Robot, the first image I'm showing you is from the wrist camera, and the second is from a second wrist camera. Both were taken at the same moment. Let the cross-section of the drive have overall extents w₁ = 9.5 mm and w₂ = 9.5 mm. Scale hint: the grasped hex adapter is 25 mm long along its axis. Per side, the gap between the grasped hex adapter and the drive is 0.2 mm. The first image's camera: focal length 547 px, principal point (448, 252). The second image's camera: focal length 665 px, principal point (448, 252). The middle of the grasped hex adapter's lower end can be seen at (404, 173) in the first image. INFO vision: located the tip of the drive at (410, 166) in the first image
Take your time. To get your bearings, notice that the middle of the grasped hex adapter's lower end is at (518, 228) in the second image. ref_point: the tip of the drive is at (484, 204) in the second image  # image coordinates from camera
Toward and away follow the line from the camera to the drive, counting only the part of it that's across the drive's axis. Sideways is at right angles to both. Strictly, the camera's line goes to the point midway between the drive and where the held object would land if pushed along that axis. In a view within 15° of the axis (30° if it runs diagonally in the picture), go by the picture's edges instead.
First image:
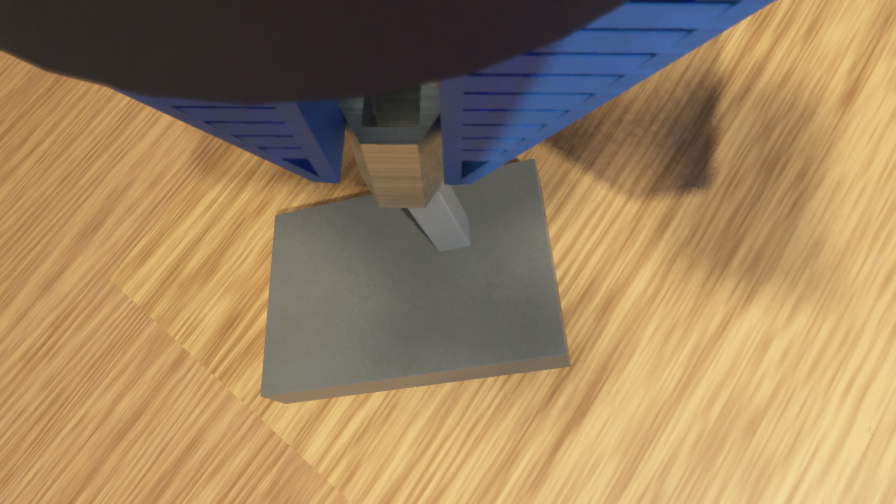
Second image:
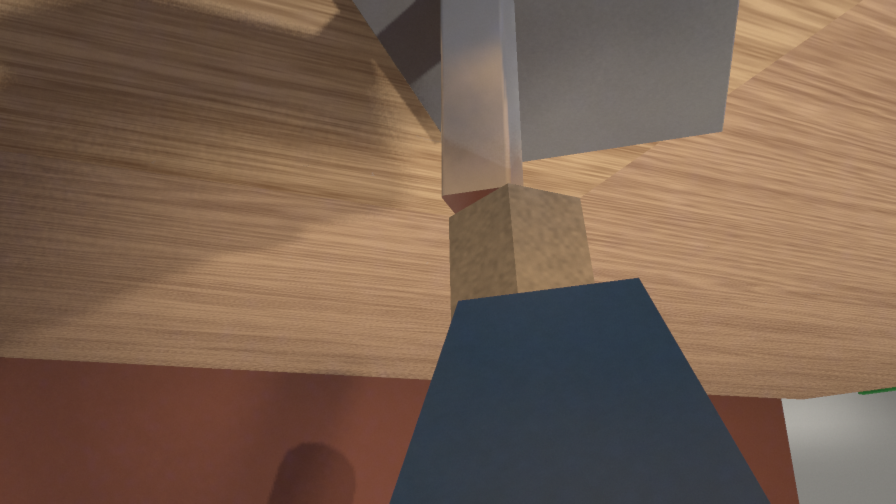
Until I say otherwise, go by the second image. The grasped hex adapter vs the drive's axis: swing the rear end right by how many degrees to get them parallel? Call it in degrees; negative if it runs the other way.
-1.9
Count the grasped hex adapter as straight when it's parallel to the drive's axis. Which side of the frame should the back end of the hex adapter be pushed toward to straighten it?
Left
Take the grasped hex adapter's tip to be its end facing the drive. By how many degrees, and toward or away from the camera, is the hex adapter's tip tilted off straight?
16.0 degrees, away from the camera.
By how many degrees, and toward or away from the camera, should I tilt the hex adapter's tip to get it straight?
16.0 degrees, toward the camera.
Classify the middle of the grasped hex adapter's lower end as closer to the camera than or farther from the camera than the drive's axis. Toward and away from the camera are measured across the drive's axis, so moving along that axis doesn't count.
closer
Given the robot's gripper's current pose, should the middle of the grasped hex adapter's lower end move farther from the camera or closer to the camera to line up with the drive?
farther
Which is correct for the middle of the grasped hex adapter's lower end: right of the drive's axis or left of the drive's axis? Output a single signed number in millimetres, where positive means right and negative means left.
4.4
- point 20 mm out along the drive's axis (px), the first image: (375, 111)
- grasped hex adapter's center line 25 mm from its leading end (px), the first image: (392, 104)
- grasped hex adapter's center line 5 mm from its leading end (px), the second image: (521, 259)
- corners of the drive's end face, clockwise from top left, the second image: (440, 195), (510, 185), (525, 213), (461, 221)
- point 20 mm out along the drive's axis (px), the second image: (488, 350)
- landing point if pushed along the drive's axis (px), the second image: (516, 200)
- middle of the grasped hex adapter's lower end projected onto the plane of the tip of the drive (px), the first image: (410, 183)
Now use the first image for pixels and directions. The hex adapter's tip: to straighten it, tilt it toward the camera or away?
Toward, by 11.5°.
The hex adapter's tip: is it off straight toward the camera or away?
Away, by 11.5°.
